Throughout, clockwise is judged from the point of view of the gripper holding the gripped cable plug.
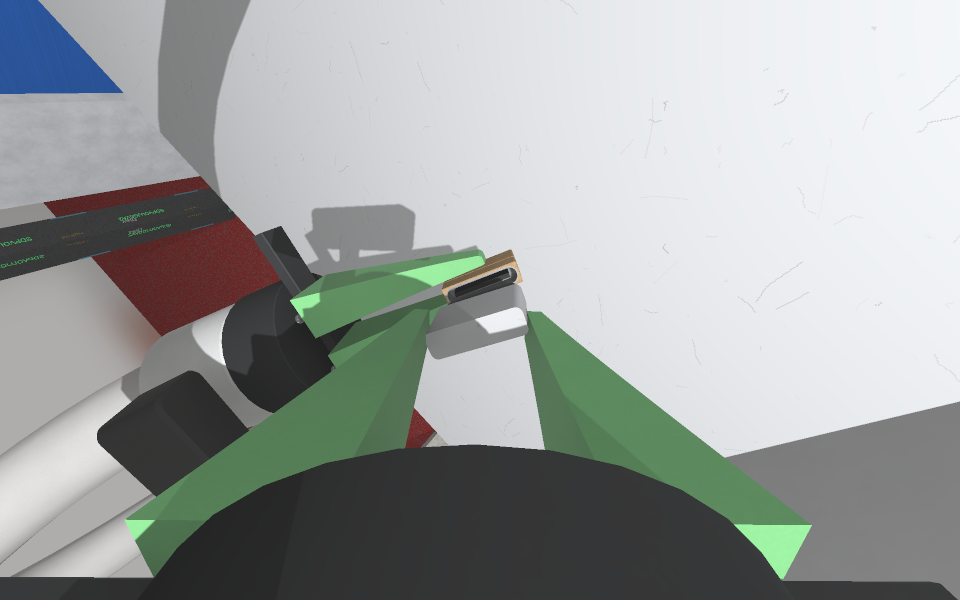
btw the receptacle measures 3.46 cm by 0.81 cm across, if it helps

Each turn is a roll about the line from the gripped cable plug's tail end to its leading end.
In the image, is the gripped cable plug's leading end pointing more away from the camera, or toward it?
away
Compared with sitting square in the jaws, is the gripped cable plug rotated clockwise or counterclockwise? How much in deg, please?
21 degrees counterclockwise
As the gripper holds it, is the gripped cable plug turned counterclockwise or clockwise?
counterclockwise
